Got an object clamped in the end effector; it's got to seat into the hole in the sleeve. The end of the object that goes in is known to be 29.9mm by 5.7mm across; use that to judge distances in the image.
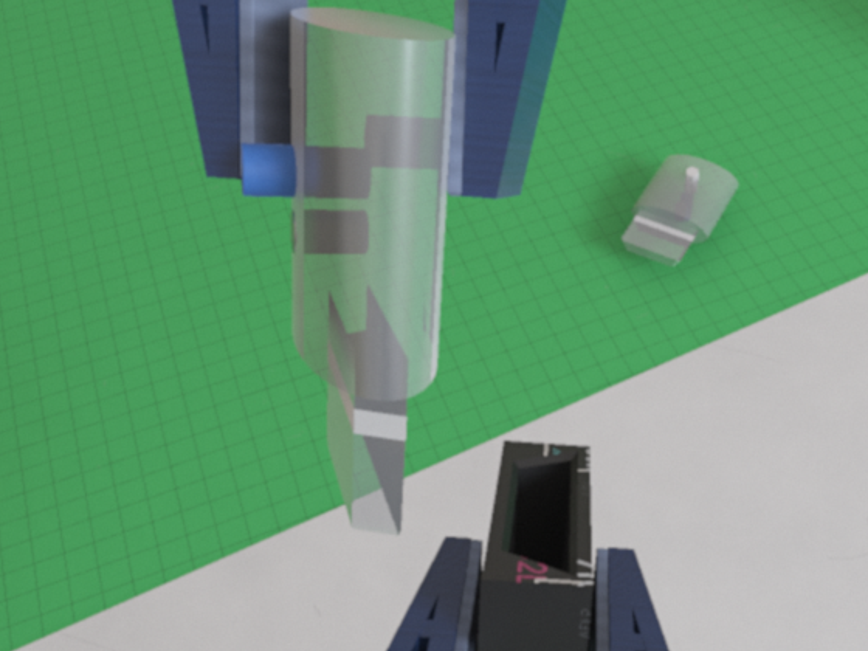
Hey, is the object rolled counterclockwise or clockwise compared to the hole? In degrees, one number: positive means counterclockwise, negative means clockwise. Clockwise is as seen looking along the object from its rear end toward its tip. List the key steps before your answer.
Across its tip, its midline runs from (339, 485) to (379, 482)
Matched to the hole, that would run from (339, 482) to (379, 486)
So it's rolled about 20° counterclockwise
Final answer: 20
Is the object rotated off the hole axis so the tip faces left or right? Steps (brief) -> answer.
Tip at (359, 484)
50 mm back along its center line: (368, 114)
If it were straight, that would be at (355, 113)
The difference has a component of 12.8 px right
At about 8.56 px/mm, that's 12.8 / 8.56 = 1.5 mm
Its rear end leans asin(1.5 / 50) = 2° that way, so its tip points left
Final answer: left
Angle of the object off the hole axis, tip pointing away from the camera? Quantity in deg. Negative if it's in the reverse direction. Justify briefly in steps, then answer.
If it were straight, the object would be seen about 62° from end-on
It's seen about 61° from end-on
Its rear end leans 62 - 61 = 1° toward the camera, so its tip points away from the camera
Final answer: 1
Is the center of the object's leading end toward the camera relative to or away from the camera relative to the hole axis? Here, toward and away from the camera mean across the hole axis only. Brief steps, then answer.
Tip at (359, 484), hole at (542, 504)
Gap along the axis ≈ 5.9 mm
Pushed straight in, it lands at (359, 521)
Its miss has a component of 20.5 px toward the camera
Scale that way ≈ 3.49 px/mm
Offset = 20.5 / 3.49 = 5.9 mm
Final answer: toward
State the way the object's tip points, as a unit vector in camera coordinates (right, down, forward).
[-0.10, 0.92, 0.39]
